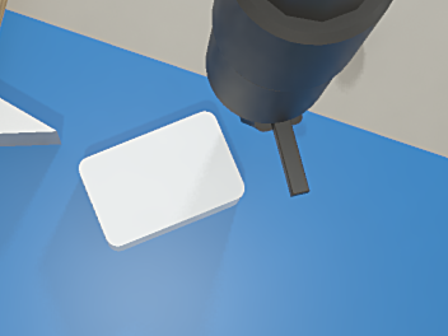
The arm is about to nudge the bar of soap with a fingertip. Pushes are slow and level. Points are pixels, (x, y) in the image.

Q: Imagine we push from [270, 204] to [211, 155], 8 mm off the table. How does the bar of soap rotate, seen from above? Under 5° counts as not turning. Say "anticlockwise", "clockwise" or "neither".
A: anticlockwise
